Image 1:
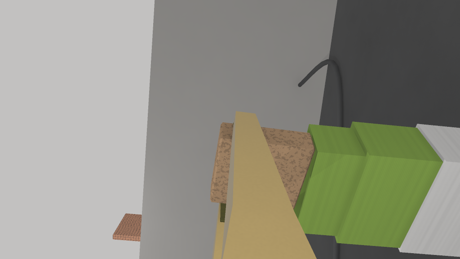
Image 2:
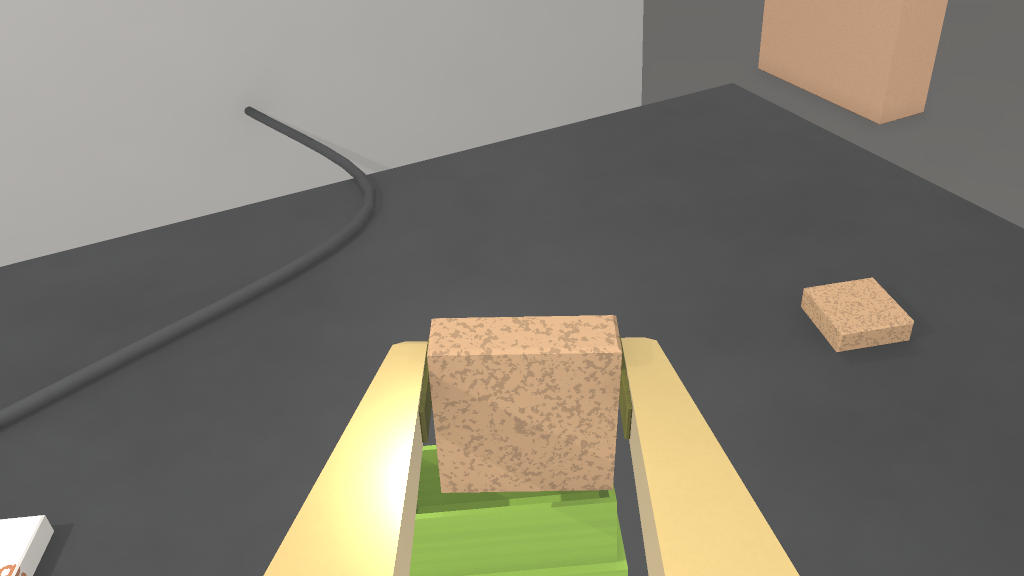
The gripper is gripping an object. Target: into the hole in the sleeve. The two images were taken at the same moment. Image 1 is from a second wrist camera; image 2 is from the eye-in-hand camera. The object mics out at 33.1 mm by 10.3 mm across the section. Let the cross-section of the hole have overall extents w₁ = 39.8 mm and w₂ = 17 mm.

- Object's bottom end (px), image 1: (302, 173)
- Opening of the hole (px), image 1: (302, 179)
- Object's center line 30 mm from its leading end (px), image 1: (229, 164)
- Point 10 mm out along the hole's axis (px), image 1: (278, 177)
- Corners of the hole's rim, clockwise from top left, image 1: (308, 128), (316, 152), (295, 228), (290, 200)
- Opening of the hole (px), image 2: (504, 473)
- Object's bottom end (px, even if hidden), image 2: (526, 473)
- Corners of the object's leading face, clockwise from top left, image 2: (448, 458), (604, 455), (608, 489), (445, 492)
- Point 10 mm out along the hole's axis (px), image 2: (500, 437)
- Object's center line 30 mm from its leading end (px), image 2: (524, 357)
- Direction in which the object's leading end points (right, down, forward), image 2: [0.02, 0.81, 0.58]
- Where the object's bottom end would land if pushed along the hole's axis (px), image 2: (526, 477)
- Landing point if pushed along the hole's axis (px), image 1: (304, 173)

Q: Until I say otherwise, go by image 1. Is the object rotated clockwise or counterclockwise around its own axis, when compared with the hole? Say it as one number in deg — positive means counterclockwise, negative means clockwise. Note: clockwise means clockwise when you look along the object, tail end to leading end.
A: -3

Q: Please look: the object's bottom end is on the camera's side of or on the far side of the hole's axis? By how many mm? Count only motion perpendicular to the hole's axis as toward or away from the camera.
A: Camera's side, 3.9 mm

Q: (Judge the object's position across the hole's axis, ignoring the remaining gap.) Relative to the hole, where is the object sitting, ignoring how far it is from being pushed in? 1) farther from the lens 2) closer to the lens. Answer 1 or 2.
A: 2

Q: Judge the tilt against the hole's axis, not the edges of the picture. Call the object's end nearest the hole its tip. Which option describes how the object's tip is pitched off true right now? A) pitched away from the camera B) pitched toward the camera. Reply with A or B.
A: A

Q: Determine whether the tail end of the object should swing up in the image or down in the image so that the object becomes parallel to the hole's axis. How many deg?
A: Down, 1°

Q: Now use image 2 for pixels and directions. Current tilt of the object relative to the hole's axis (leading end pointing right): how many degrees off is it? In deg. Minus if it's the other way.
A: -3
